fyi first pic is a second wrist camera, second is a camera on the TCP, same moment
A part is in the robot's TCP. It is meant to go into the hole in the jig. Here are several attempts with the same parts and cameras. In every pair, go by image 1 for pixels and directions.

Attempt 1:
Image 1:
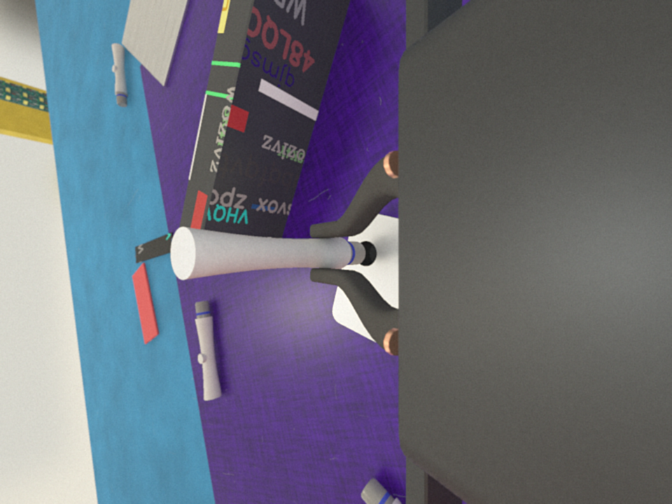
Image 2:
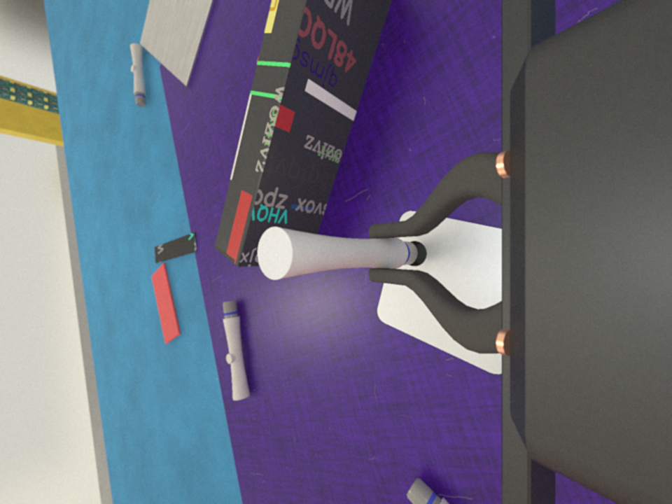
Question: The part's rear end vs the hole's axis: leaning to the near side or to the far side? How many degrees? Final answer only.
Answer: 1° to the far side
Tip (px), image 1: (356, 253)
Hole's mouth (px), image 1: (365, 253)
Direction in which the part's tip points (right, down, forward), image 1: [0.62, 0.00, 0.79]

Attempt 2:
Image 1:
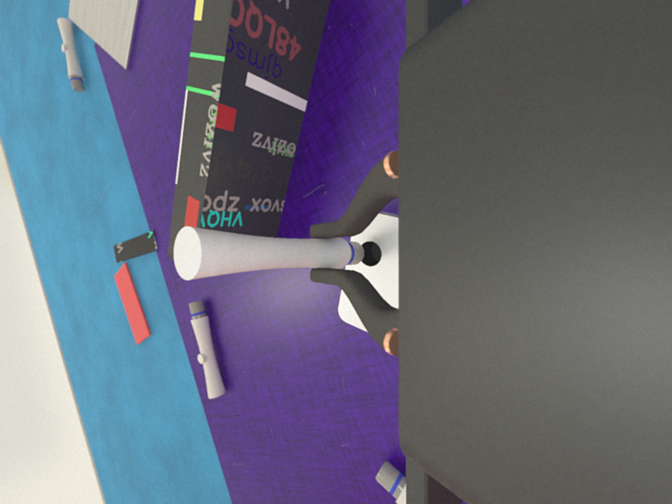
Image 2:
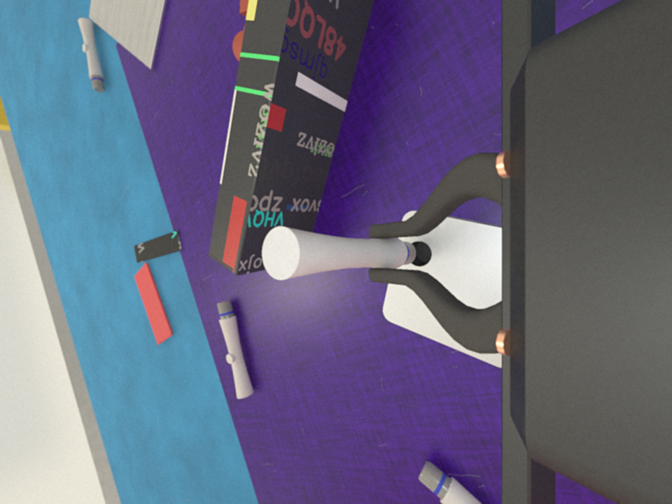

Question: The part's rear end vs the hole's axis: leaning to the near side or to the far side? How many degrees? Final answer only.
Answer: 1° to the far side
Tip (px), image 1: (355, 253)
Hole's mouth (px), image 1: (369, 253)
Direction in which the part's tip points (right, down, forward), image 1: [0.59, 0.00, 0.81]

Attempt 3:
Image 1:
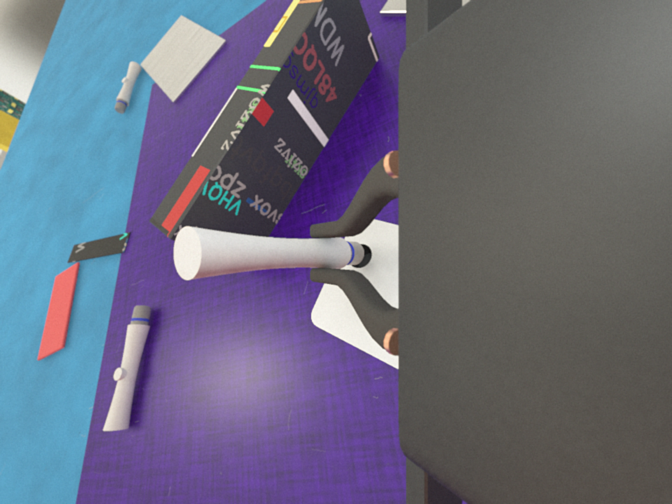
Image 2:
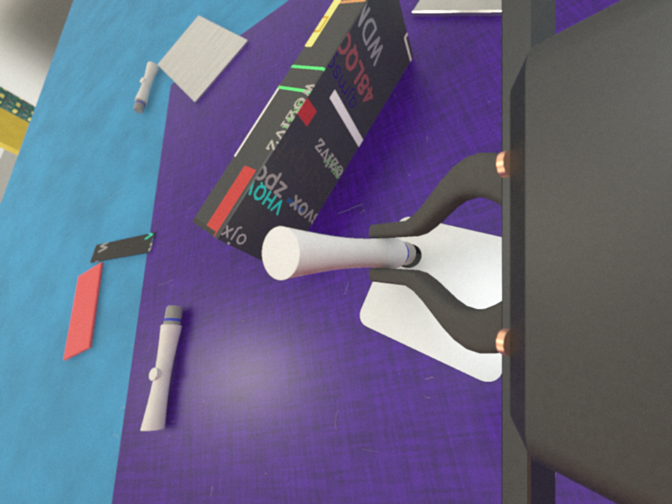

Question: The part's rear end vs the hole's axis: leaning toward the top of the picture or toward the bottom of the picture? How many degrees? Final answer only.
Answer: 17° down
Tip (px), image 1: (355, 253)
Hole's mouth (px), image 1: (359, 255)
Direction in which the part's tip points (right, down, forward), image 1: [0.59, 0.00, 0.81]

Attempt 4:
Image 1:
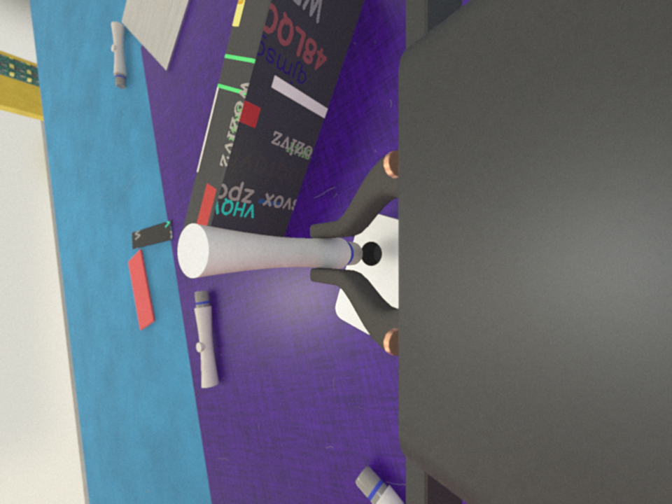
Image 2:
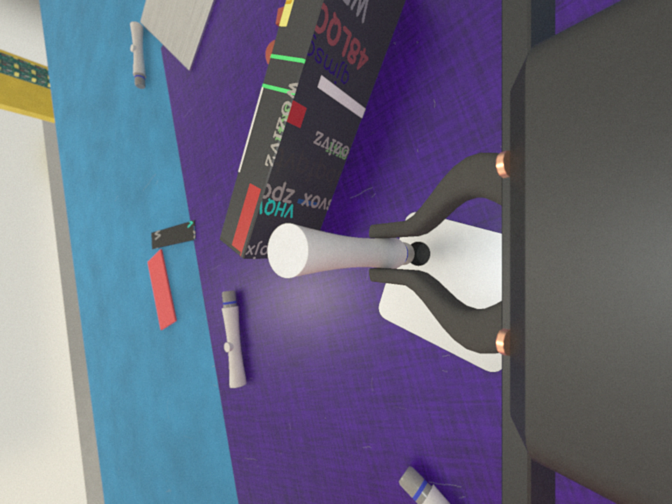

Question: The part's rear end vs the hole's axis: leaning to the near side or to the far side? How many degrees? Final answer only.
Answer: 2° to the near side
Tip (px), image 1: (353, 253)
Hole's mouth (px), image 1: (371, 253)
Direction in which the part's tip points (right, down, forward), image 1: [0.56, 0.01, 0.83]
